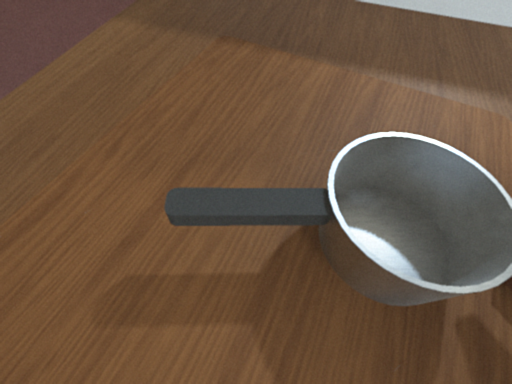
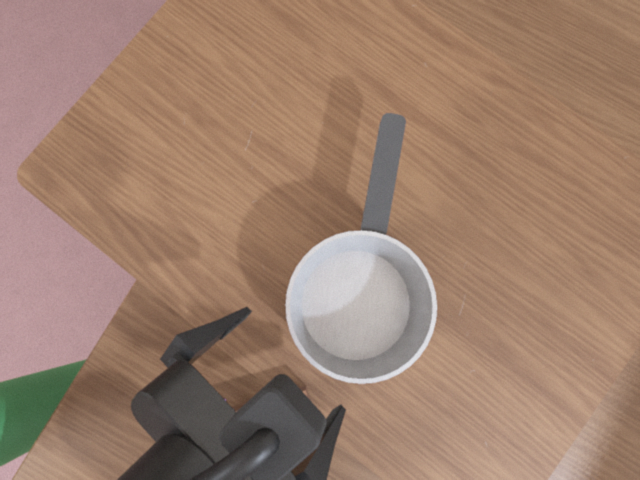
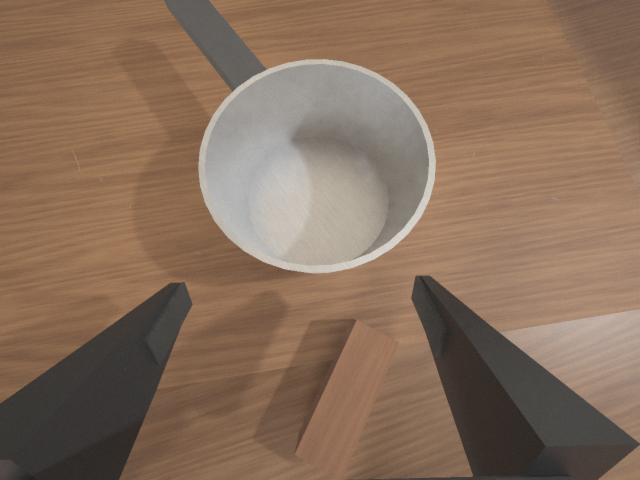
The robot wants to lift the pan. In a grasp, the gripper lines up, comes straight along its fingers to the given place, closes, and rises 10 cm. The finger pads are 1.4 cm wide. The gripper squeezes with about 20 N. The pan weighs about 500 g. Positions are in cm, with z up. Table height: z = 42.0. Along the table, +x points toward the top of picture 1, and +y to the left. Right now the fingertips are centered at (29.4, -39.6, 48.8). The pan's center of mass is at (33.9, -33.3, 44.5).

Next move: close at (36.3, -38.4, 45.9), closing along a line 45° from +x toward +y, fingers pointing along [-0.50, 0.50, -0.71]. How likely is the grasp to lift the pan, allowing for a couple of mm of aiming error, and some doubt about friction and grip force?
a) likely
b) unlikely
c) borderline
b
